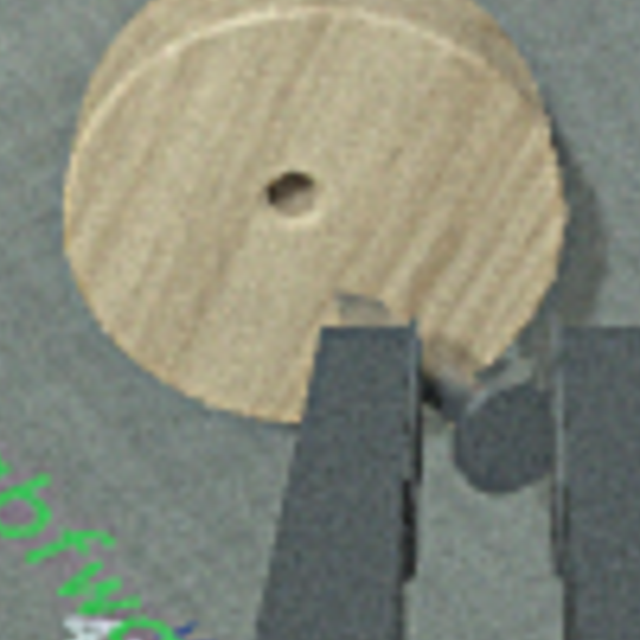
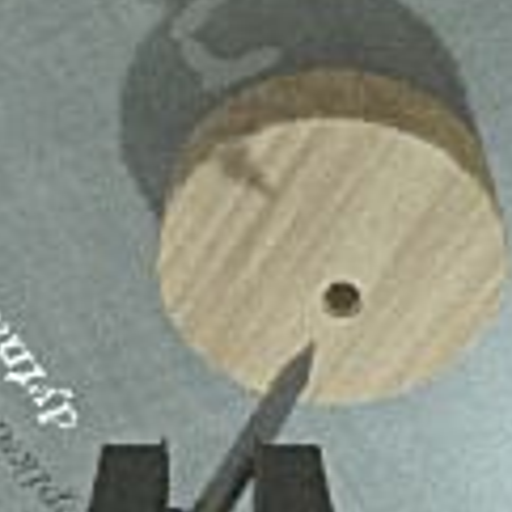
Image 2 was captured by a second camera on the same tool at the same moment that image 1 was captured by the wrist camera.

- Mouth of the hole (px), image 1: [293, 200]
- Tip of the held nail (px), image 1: [336, 293]
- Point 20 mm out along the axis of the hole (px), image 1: [295, 330]
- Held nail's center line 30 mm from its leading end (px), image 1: [500, 432]
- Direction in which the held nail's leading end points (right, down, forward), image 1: [-0.47, -0.15, 0.87]
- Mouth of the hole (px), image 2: [341, 299]
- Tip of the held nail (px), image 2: [314, 341]
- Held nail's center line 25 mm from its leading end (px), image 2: [221, 494]
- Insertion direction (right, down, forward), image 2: [0.10, -0.50, 0.86]
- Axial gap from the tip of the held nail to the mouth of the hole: 12.2 mm
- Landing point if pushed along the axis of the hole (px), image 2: [316, 285]
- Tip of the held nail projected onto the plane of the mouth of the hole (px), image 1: [332, 217]
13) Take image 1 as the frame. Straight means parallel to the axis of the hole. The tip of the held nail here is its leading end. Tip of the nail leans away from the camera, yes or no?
Yes
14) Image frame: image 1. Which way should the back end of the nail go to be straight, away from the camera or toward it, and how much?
Away from the camera, 14 degrees.
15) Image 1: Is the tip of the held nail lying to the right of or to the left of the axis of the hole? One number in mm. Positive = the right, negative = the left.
+3.6
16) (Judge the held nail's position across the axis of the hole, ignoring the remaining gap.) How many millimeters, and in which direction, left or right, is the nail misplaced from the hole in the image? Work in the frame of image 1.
3.6 mm, right
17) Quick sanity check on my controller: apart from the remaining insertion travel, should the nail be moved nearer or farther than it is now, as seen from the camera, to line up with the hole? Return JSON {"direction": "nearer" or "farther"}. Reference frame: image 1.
{"direction": "nearer"}
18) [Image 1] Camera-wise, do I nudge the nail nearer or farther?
nearer
